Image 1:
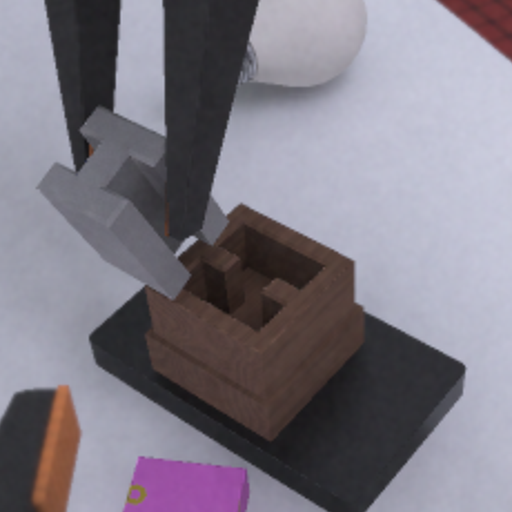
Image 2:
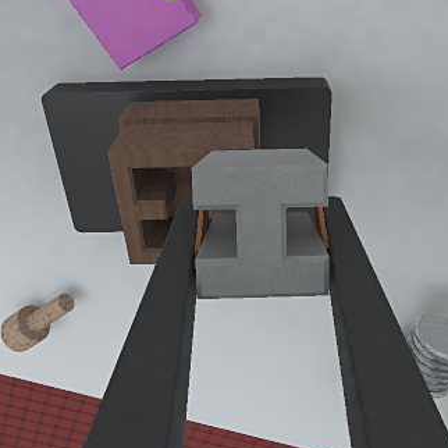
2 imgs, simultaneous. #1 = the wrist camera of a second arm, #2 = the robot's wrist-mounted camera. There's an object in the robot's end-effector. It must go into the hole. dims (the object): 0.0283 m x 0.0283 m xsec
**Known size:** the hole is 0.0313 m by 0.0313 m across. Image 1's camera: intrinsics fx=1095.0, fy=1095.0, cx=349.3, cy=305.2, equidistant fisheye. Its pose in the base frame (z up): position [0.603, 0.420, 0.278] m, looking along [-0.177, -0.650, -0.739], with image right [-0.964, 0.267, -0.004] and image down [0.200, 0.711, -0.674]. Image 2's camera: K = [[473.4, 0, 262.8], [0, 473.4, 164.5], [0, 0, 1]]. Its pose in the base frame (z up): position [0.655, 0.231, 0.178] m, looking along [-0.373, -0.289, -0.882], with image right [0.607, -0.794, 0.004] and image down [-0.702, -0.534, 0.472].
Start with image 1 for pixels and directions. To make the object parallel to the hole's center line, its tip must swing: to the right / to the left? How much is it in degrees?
Left, 16.3°

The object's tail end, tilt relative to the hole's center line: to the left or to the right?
Left

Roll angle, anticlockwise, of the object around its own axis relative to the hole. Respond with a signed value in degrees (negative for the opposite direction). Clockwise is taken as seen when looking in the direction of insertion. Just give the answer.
0.0

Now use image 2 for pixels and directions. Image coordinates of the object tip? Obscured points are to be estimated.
(260, 195)

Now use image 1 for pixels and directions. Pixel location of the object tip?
(167, 243)

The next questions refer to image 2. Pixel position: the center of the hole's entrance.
(186, 211)

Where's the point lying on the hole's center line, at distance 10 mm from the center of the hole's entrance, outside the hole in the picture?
(182, 229)

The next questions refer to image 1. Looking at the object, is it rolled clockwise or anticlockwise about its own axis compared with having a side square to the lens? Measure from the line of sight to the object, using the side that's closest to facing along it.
Anticlockwise

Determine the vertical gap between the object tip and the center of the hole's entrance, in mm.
5 mm

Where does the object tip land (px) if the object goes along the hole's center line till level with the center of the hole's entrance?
(169, 255)

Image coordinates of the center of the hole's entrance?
(250, 272)

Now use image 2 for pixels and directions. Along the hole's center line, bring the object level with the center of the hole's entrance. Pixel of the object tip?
(260, 186)

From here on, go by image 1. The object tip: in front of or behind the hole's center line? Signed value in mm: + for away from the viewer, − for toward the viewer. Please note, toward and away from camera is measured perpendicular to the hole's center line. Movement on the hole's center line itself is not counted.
12

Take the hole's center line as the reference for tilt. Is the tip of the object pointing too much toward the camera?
No

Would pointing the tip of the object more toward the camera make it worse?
No
